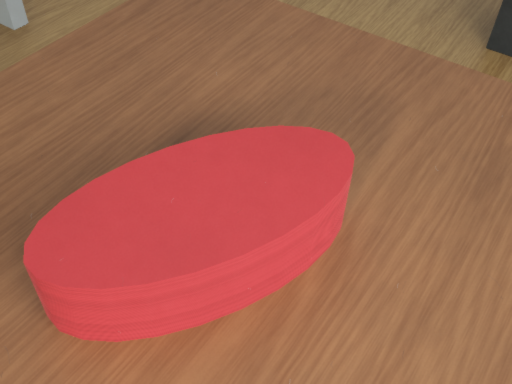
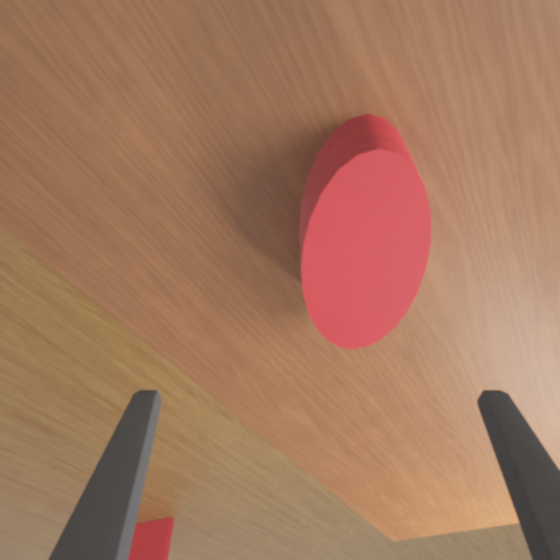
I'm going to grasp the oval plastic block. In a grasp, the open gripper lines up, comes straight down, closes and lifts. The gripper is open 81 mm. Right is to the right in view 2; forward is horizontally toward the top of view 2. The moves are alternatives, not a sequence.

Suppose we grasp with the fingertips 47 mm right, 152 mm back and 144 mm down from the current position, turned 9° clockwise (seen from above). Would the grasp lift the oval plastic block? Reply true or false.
false

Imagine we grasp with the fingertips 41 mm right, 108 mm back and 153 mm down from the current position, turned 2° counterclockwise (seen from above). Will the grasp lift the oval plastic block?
Yes

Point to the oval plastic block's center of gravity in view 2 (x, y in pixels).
(359, 248)
